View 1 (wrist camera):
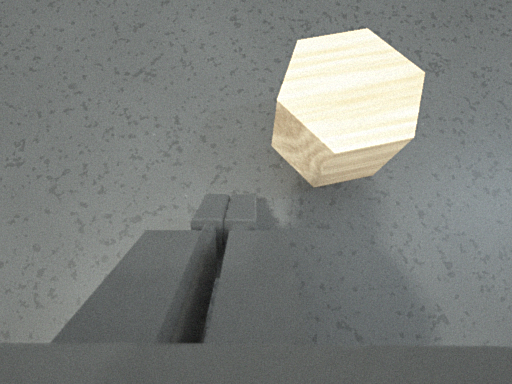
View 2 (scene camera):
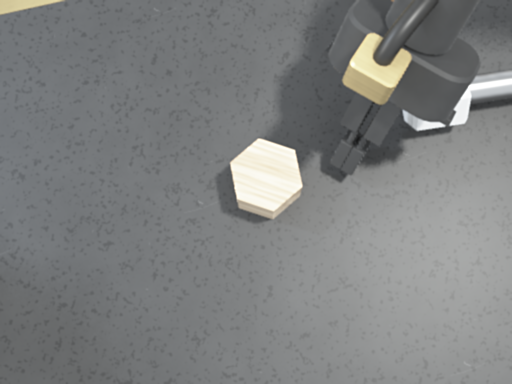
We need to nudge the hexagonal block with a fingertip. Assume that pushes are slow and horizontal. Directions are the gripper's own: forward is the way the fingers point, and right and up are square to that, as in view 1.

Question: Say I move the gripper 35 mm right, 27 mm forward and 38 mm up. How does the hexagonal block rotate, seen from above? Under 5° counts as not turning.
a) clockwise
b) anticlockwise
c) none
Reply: a
